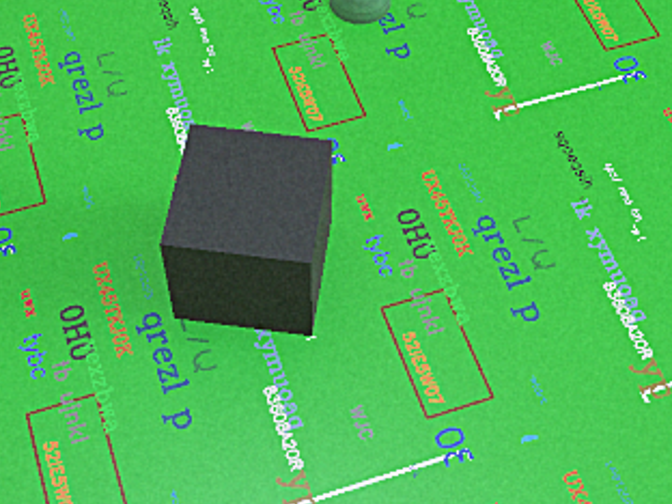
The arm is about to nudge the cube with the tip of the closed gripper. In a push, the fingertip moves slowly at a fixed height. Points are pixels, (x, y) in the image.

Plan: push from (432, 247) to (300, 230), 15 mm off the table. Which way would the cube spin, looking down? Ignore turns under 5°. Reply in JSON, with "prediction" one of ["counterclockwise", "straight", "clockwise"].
{"prediction": "counterclockwise"}
